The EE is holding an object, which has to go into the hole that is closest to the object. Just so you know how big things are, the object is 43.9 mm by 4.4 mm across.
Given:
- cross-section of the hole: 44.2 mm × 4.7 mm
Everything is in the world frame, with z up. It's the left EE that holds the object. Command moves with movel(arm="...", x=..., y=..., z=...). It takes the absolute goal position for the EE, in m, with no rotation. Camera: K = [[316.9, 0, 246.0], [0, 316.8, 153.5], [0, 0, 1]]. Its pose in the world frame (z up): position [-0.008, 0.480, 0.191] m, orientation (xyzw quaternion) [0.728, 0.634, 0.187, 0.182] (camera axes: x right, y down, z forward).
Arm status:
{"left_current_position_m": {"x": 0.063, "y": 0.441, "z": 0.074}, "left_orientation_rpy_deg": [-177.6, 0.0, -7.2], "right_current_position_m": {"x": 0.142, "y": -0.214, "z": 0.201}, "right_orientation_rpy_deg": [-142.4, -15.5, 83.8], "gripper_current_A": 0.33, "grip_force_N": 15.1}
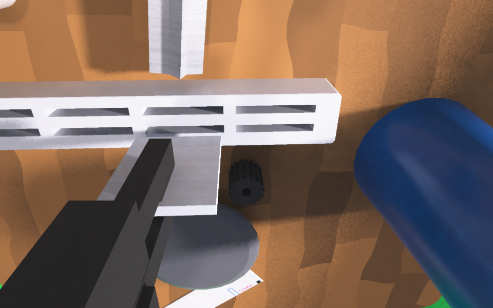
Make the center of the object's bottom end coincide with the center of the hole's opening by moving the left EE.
movel(arm="left", x=0.064, y=0.442, z=0.061)
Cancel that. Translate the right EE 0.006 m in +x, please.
movel(arm="right", x=0.148, y=-0.214, z=0.201)
